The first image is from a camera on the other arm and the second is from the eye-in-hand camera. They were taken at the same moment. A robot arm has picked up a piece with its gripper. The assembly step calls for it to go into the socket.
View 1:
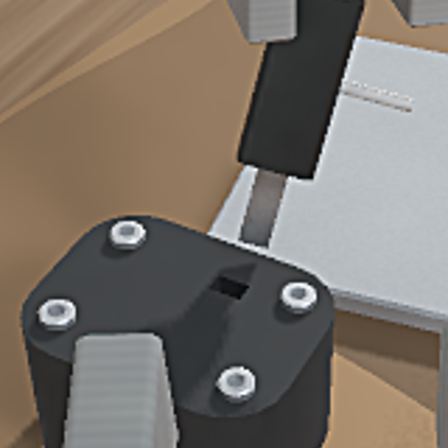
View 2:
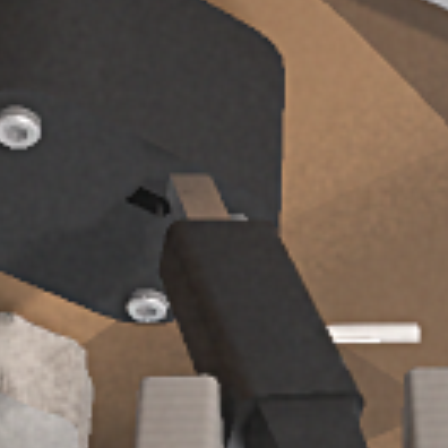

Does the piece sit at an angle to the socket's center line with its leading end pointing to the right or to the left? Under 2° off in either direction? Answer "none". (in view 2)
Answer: Left

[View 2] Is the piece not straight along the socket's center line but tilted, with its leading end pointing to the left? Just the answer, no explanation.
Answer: Yes

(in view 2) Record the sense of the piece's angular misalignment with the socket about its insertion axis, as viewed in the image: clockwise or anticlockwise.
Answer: anticlockwise

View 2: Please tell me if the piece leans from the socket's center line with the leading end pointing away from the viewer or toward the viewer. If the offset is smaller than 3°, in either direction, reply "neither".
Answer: Away

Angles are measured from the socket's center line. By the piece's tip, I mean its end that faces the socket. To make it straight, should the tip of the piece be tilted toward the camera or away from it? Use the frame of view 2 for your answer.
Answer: The tip should be tilted 19° toward the camera.

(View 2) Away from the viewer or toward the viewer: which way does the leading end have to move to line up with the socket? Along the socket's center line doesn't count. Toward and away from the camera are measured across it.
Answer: Away

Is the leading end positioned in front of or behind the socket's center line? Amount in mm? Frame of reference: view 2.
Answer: 6 mm in front
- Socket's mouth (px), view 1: (229, 287)
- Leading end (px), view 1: (253, 241)
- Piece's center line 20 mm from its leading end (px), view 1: (293, 98)
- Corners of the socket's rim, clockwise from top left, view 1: (219, 275), (249, 286), (239, 300), (208, 288)
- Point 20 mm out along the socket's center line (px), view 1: (225, 166)
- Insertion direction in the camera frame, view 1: [-0.05, 0.71, 0.70]
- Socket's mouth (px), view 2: (151, 202)
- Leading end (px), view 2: (187, 184)
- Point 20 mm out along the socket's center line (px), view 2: (133, 376)
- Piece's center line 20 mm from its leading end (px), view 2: (244, 313)
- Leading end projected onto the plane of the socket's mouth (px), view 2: (189, 166)
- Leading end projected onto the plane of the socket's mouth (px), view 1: (253, 254)
